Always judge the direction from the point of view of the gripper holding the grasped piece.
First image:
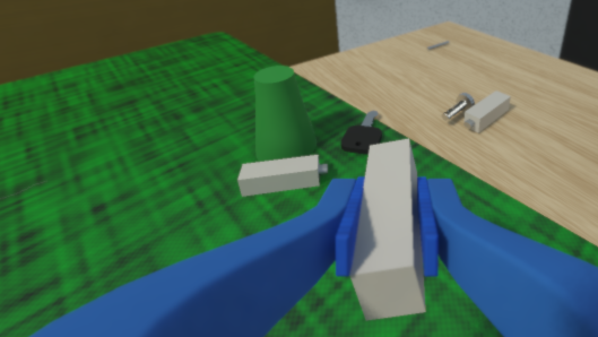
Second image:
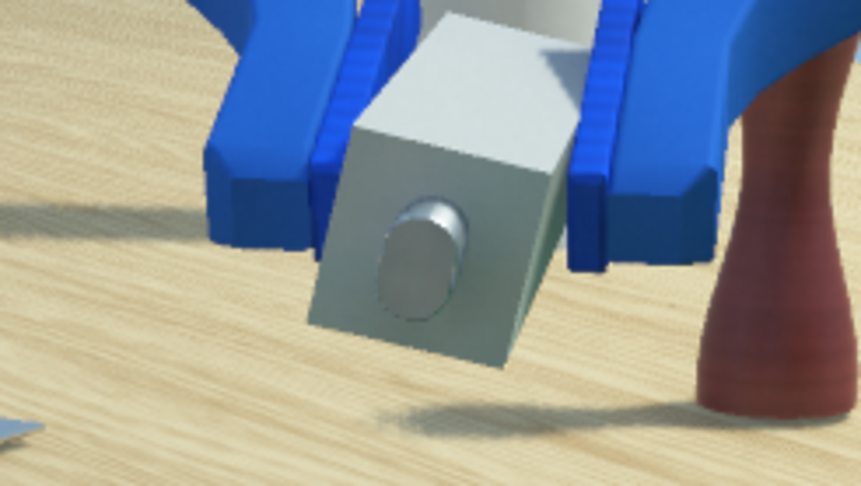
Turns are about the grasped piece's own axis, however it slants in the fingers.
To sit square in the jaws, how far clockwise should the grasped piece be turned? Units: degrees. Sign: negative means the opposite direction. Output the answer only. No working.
11.7
